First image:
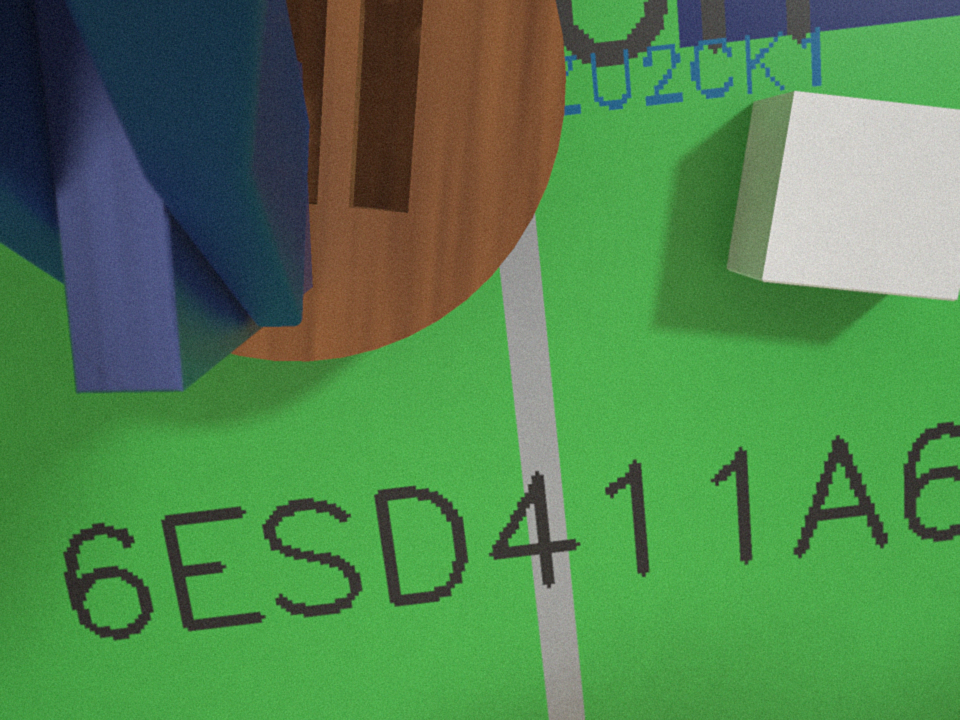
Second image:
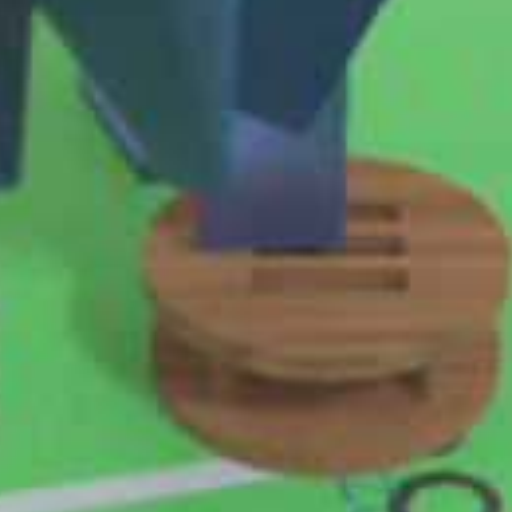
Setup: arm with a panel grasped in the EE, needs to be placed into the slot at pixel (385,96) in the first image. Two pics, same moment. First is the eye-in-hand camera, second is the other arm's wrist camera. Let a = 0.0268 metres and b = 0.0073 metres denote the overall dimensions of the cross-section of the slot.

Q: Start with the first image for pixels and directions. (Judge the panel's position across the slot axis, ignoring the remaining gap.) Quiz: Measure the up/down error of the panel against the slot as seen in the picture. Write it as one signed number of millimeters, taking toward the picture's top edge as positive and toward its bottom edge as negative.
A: -9.6 mm

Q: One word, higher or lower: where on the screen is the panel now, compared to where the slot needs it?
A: lower

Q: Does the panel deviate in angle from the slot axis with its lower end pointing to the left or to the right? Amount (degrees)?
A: 0 degrees

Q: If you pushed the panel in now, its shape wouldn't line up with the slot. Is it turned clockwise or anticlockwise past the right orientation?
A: It's turned anticlockwise past it.

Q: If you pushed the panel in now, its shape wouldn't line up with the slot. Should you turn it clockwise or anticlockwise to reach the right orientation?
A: Turn it clockwise.

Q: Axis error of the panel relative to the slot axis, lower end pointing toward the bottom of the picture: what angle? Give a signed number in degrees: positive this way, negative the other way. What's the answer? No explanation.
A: 0

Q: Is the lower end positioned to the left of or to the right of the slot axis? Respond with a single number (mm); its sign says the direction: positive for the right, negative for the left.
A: -12.8

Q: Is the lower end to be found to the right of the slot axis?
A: No
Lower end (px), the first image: (280, 178)
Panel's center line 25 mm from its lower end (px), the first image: (227, 178)
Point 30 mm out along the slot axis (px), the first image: (358, 63)
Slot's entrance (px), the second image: (330, 279)
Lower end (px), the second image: (269, 239)
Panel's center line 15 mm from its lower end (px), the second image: (268, 167)
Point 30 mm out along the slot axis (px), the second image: (333, 126)
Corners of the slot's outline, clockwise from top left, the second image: (252, 267), (406, 268), (408, 291), (251, 291)
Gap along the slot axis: 0.6 mm
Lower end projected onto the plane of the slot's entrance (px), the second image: (269, 241)
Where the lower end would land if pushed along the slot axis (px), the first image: (280, 178)
